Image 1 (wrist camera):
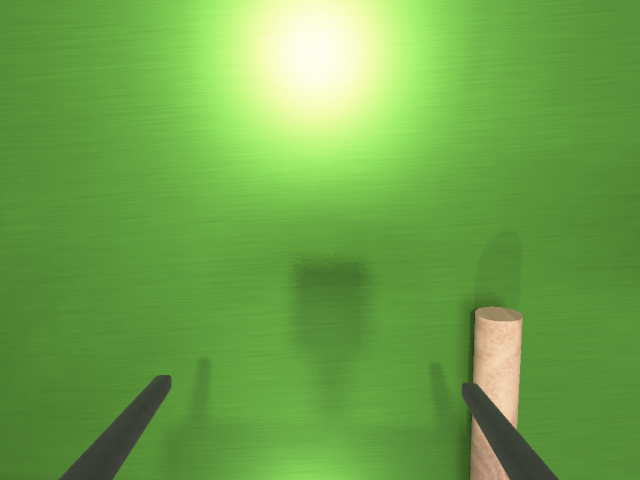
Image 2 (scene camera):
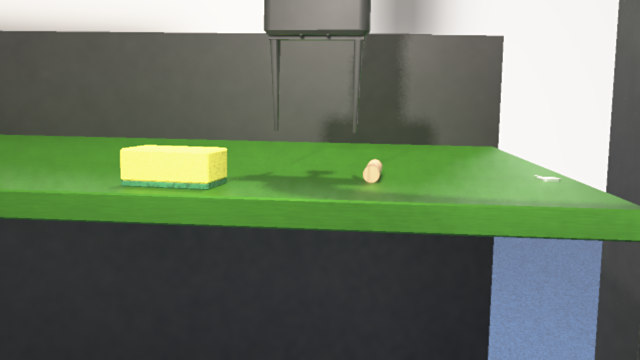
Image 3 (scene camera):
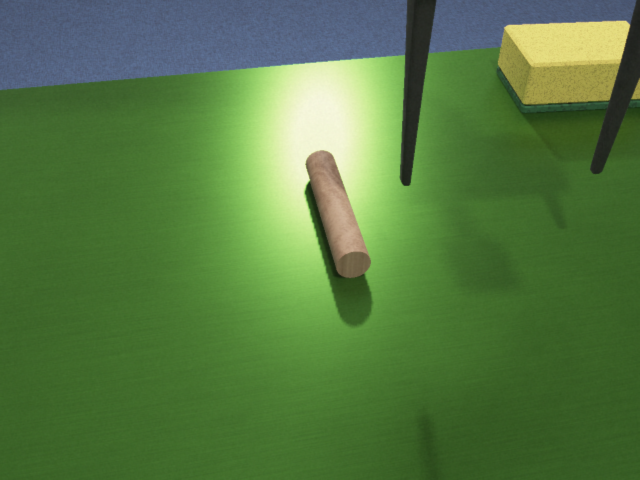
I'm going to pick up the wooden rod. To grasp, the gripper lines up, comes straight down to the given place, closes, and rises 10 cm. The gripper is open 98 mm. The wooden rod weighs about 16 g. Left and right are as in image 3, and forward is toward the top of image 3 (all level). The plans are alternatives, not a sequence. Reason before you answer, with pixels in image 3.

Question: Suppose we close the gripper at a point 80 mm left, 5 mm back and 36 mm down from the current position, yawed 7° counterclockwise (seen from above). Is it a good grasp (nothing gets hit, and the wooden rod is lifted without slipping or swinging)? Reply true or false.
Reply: Open fingertips: (257, 246) and (430, 220)
Their height above the table: 17 mm
Way in: clear.
The fingers overlap it by 2 mm from their tips.
They meet a corner or a slope.
That's too steep for friction to hold.
Answer: false

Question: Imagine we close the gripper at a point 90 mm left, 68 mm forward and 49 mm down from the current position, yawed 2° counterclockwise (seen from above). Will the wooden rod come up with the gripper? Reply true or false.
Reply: Open fingertips: (248, 181) and (401, 168)
Their height above the table: 4 mm
Way in: clear.
The fingers overlap it by 15 mm from their tips.
Width at the pads: 18 mm
Once gripped, the pads press on it head-on.
Weight: about 16 g
Center of mass: (335, 209), 43 mm horizontally from the middle of where it's gripped
The pads can hold that.
Answer: true

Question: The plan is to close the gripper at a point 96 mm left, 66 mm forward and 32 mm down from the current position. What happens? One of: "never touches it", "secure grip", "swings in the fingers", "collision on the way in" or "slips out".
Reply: Open fingertips: (236, 157) and (395, 148)
Their height above the table: 21 mm
Way in: clear.
Between the pads: nothing. They close 2 mm short of it.
Answer: never touches it

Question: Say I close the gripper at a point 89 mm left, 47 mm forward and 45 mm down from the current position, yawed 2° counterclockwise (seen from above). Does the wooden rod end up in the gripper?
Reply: Open fingertips: (246, 196) and (406, 182)
Their height above the table: 8 mm
Way in: clear.
The fingers overlap it by 11 mm from their tips.
Width at the pads: 18 mm
Once gripped, the pads press on it head-on.
Weight: about 16 g
Center of mass: (335, 209), 22 mm horizontally from the middle of where it's gripped
The pads can hold that.
Answer: Yes.

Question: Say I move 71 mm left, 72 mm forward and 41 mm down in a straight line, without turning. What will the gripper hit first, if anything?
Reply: Path of the gripper's tip: (501, 177) to (356, 160)
Height above the table: 53 mm to 12 mm
Nothing is in the way.
Answer: Nothing

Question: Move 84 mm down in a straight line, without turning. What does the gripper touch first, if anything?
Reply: Path of the gripper's tip: (501, 177) to (476, 292)
Height above the table: 53 mm to -31 mm
After 54 mm, a finger hits the table at (392, 258).
Answer: The table

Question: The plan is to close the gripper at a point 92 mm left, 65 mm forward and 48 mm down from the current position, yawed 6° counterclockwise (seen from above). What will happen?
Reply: Open fingertips: (245, 185) and (397, 166)
Their height above the table: 5 mm
Way in: clear.
The fingers overlap it by 14 mm from their tips.
Width at the pads: 18 mm
Once gripped, the pads press on it head-on.
Weight: about 16 g
Center of mass: (335, 209), 41 mm horizontally from the middle of where it's gripped
The pads can hold that.
Answer: It's held firmly, and lifts cleanly.

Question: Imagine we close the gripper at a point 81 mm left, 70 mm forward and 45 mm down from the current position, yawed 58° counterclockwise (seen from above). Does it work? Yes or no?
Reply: Open fingertips: (307, 210) and (369, 129)
Their height above the table: 8 mm
Way in: clear.
The fingers overlap it by 11 mm from their tips.
They meet a corner or a slope.
That's too steep for friction to hold.
Answer: No
